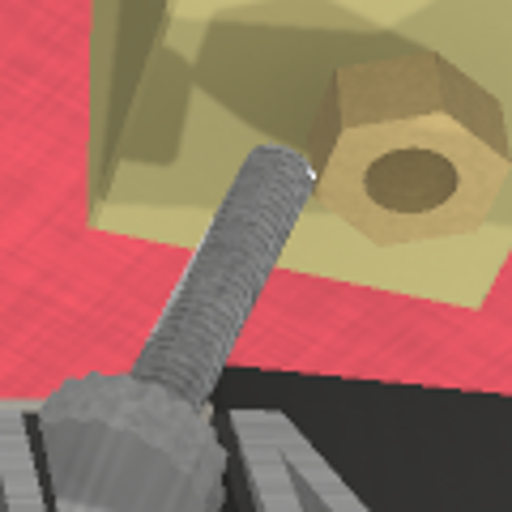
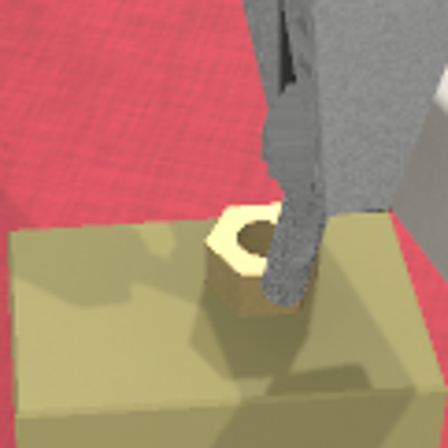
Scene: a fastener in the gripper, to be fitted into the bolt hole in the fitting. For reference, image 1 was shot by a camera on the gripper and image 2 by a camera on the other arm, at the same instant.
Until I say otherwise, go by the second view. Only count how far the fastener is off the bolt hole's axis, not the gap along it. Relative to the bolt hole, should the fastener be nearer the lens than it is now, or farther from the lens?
Farther
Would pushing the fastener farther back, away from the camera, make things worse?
No
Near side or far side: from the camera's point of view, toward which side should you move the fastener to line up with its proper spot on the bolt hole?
Far side
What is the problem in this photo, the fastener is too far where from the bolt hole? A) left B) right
B
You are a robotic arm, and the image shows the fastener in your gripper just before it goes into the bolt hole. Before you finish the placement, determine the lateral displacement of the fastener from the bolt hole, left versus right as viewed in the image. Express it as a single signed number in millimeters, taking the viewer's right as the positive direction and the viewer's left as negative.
+2 mm
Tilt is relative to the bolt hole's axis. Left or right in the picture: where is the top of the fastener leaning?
Right
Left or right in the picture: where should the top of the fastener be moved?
Left
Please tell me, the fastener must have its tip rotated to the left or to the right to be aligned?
To the right.
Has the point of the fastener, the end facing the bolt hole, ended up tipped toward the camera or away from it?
Away from it
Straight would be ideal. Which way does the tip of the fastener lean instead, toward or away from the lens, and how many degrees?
Away from the lens, 20°
